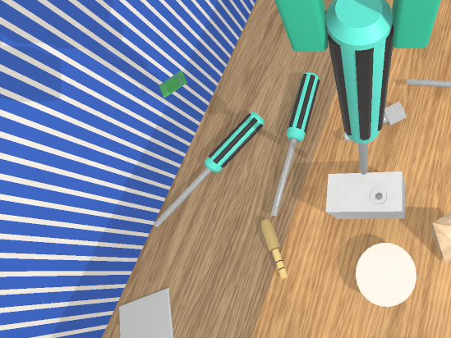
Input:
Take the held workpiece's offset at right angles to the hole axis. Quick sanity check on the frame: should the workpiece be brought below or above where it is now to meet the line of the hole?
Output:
Below
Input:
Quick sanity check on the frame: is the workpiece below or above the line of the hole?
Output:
Above
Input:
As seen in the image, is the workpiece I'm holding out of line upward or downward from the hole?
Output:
upward
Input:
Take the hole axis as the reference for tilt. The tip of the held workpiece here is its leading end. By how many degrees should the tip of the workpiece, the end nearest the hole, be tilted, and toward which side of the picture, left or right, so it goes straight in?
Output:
11° to the right
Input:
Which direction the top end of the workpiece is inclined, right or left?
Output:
It is inclined to the right.
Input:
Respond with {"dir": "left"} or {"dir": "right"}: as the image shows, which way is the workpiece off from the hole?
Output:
{"dir": "left"}
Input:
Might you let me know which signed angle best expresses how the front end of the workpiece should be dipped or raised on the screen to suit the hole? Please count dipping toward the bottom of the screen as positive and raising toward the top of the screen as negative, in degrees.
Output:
+3°
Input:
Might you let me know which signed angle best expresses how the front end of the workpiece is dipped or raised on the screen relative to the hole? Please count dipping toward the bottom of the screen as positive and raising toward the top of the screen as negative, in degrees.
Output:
-3°
